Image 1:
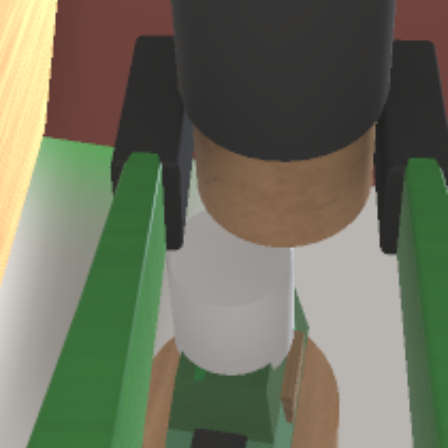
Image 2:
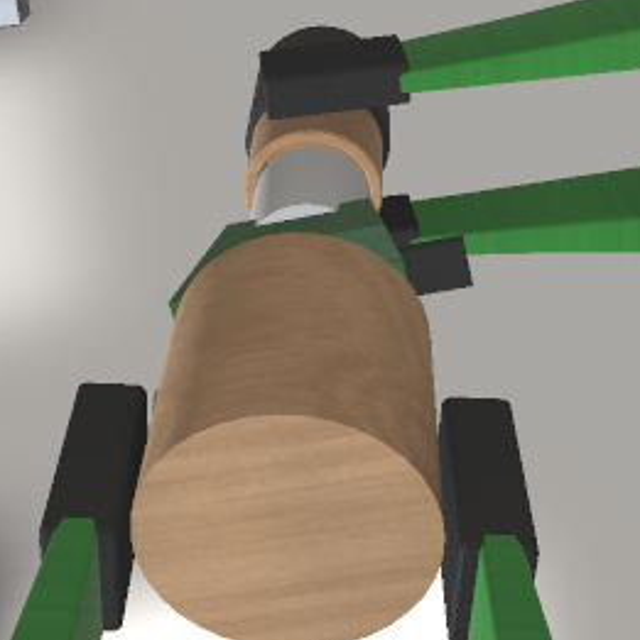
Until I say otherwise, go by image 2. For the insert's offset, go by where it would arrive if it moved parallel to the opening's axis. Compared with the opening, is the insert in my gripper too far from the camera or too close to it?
It's too close to the camera.

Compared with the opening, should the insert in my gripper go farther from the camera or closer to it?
It should go farther from the camera.

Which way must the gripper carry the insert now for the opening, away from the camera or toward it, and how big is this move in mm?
Away from the camera, 8.9 mm.
